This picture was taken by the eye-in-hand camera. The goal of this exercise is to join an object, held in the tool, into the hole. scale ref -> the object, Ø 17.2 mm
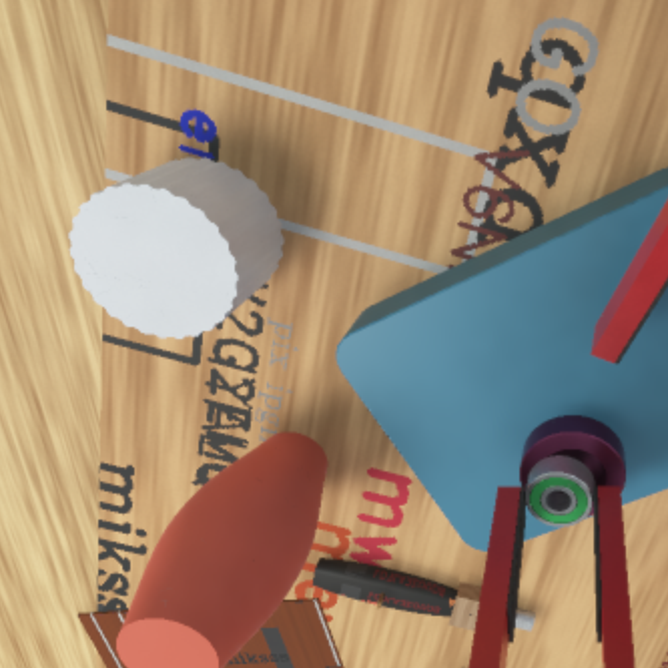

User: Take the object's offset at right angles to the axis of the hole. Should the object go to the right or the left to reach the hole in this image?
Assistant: The right

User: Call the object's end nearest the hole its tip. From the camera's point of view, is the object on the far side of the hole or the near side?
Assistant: The far side

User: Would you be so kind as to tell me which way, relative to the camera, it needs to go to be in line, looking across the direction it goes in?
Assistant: Toward the camera

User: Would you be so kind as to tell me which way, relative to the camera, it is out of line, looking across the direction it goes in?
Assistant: Away from the camera
